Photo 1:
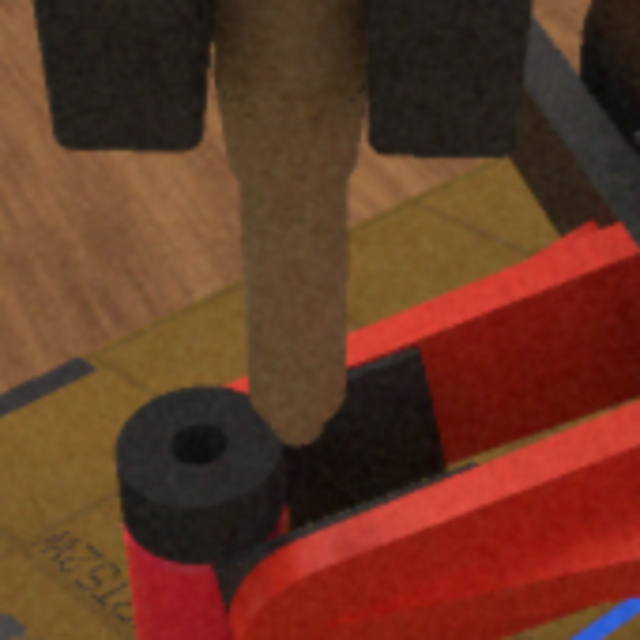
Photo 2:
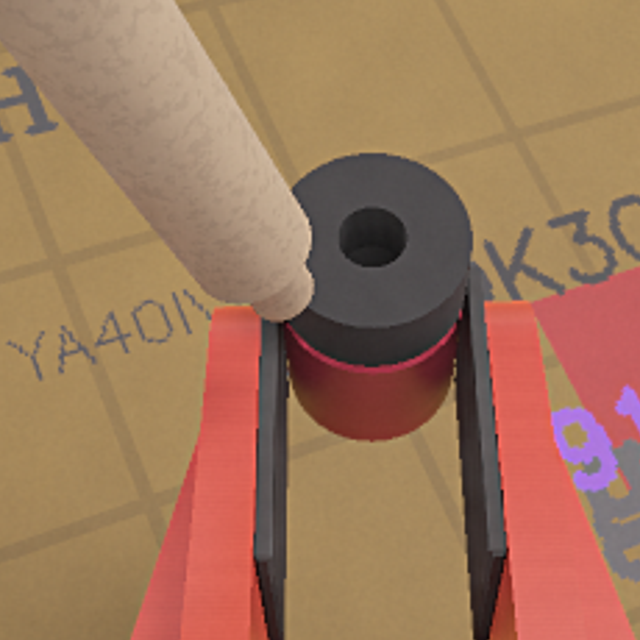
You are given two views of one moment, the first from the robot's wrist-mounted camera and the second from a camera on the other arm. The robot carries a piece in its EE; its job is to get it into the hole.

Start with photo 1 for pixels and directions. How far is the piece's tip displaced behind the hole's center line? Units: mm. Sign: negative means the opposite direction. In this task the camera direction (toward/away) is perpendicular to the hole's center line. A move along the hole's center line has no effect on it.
-4.5

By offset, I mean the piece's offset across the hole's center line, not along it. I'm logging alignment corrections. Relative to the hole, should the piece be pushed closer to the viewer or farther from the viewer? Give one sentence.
It should be pushed farther from the viewer.

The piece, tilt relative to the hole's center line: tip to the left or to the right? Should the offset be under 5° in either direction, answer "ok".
ok

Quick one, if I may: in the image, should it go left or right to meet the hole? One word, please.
left

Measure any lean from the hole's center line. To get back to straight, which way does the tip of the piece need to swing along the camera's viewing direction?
Toward the camera

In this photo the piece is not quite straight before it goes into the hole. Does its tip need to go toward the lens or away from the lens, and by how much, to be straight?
Toward the lens, 17°
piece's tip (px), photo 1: [297, 422]
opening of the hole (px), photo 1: [199, 444]
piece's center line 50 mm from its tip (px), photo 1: [291, 39]
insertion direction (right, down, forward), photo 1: [0.02, 0.87, 0.49]
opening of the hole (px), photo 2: [372, 237]
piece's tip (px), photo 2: [282, 292]
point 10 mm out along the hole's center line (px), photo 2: [373, 161]
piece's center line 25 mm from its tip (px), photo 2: [112, 52]
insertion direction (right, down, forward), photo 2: [0.00, 0.43, 0.90]
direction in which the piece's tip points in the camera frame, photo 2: [0.29, 0.45, 0.84]
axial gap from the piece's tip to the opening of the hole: 5.8 mm
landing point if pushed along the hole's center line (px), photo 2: [287, 330]
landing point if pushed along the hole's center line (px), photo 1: [300, 472]

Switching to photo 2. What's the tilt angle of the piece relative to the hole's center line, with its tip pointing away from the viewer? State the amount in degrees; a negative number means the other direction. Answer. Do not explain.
-4
